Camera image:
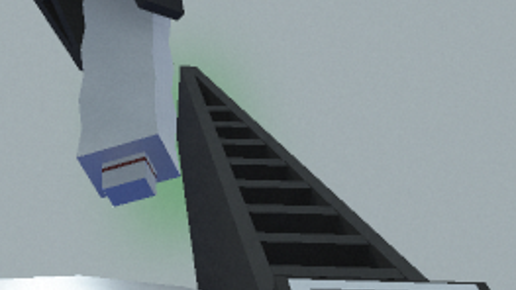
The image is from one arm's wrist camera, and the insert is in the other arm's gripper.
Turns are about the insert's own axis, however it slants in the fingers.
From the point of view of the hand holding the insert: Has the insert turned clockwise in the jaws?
No
